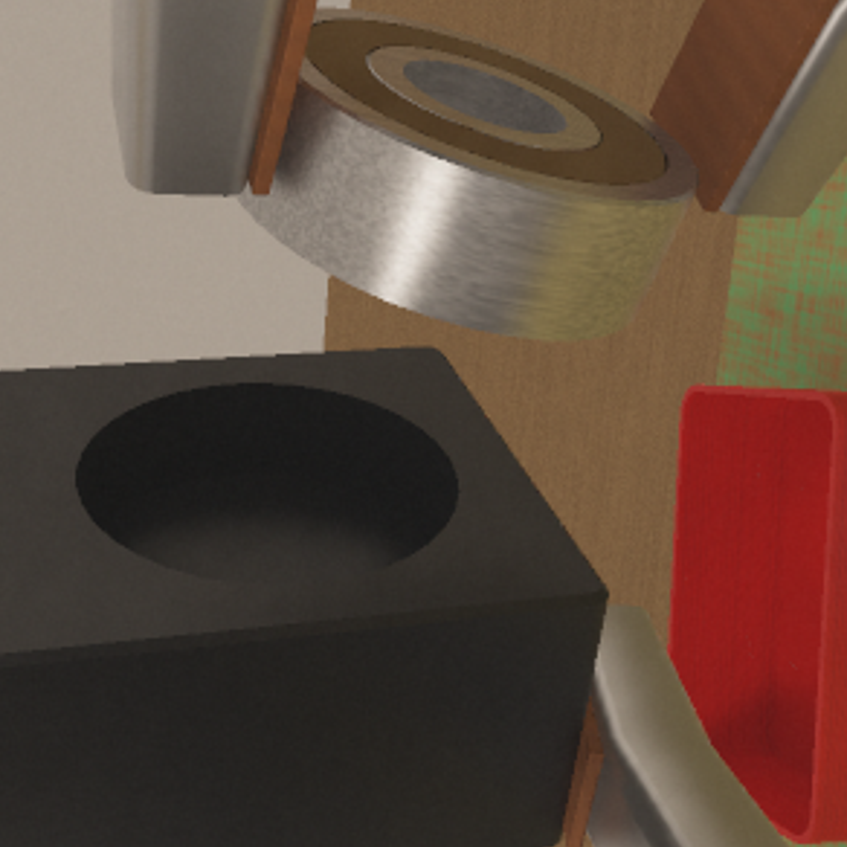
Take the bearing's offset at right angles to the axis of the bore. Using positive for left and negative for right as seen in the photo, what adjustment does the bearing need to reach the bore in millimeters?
+13 mm
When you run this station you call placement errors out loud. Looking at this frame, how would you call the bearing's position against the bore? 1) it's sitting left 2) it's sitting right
2
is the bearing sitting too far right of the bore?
yes
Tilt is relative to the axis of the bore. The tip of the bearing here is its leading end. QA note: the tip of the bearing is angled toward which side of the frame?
Left
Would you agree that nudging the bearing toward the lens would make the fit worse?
Yes
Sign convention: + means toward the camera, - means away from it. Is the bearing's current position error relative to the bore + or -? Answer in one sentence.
The error is +.
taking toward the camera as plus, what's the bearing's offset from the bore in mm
+5 mm
